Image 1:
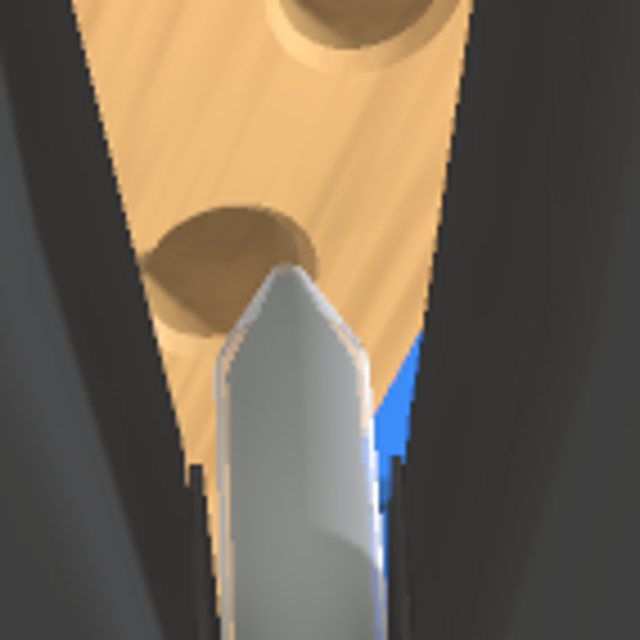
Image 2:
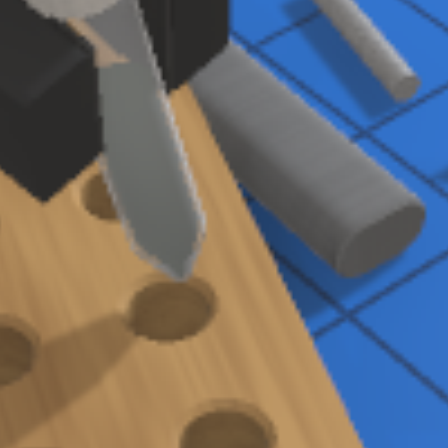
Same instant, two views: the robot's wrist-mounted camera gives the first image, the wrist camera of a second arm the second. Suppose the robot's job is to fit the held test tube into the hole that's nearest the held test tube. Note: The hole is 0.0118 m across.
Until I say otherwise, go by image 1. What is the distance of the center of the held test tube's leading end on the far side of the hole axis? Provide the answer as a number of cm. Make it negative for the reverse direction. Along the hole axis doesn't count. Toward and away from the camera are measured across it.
-0.05
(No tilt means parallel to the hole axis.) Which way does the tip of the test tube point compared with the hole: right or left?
Right
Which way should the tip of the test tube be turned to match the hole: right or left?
Left
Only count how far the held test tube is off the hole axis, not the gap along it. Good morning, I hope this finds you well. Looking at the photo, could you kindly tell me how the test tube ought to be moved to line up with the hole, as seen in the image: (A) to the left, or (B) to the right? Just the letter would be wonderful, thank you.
A
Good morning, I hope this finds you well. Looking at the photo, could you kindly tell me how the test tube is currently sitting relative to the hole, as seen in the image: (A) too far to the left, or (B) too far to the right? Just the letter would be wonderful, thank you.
B
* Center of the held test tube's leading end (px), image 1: (287, 278)
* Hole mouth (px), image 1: (224, 283)
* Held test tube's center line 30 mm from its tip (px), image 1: (302, 583)
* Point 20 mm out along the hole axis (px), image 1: (290, 472)
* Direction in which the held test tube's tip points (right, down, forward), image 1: [-0.04, -0.82, 0.57]
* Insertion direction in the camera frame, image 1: [-0.25, -0.80, 0.55]
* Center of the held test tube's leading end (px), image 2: (181, 273)
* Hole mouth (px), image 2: (167, 305)
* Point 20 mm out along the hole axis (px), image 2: (159, 200)
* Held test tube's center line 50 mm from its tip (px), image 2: (95, 22)
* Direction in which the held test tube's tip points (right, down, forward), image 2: [0.16, 0.53, 0.84]
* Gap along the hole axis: 0.24 cm
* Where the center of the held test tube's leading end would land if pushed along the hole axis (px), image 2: (182, 285)
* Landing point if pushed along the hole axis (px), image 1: (279, 257)
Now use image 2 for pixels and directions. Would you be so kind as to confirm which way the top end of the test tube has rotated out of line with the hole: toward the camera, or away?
Toward
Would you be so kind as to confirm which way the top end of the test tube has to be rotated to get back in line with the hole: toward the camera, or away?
Away
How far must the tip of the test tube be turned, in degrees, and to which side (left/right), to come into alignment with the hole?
9 degrees, left
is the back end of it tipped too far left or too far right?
left
